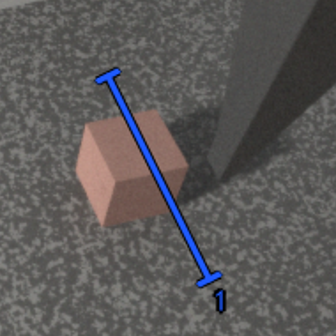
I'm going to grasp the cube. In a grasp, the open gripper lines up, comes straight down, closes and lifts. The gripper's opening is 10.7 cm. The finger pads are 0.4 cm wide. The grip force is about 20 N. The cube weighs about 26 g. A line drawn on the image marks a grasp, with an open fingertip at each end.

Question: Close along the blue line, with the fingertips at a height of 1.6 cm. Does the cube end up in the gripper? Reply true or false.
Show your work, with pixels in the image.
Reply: Open fingertips: (108, 76) and (209, 279)
Way in: clear.
The fingers overlap it by 1.5 cm from their tips.
Width at the pads: 2.9 cm
Once gripped, the pads press on it head-on.
Weight: about 26 g
Center of mass: (129, 168), 1.0 cm horizontally from the middle of where it's gripped
The pads can hold that.
Answer: true
